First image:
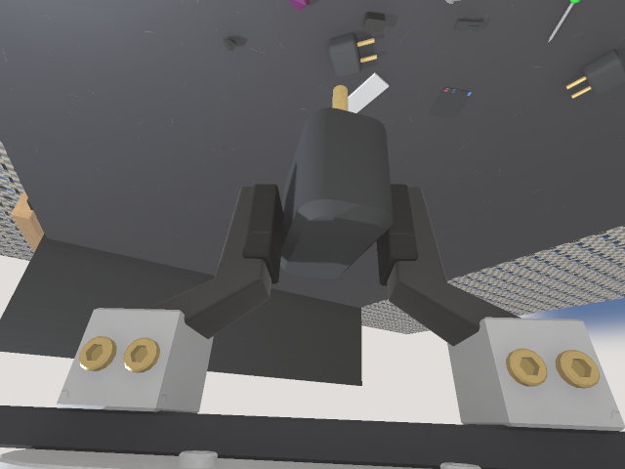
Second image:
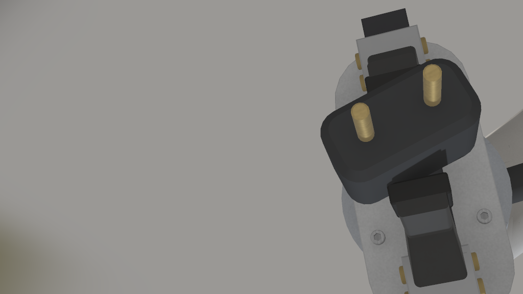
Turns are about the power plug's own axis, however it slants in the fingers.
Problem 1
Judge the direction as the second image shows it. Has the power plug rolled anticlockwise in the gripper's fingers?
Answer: Yes
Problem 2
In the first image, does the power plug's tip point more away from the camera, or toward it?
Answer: Away
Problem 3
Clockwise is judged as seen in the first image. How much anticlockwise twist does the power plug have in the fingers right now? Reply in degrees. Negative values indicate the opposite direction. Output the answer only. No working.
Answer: -17
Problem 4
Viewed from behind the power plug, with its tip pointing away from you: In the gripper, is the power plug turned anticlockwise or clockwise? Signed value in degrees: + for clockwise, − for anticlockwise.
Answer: 17
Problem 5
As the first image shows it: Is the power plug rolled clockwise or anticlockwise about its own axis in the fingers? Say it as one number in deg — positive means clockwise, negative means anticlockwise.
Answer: 17
